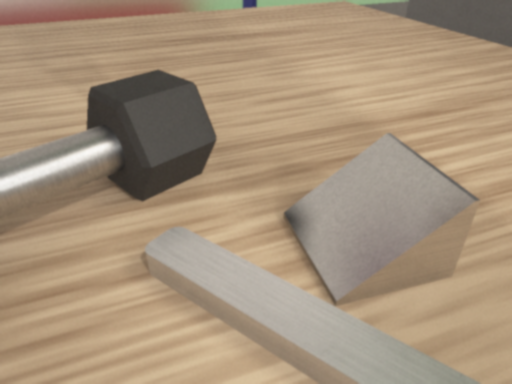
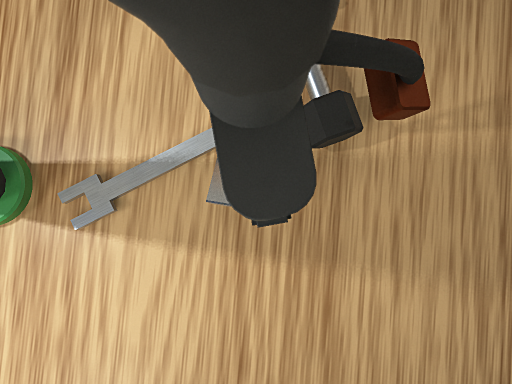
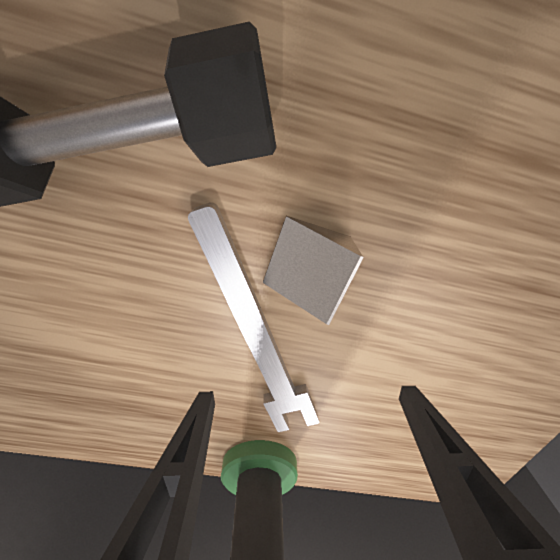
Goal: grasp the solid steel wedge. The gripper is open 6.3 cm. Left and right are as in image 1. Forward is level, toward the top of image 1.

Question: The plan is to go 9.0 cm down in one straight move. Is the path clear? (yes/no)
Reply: yes
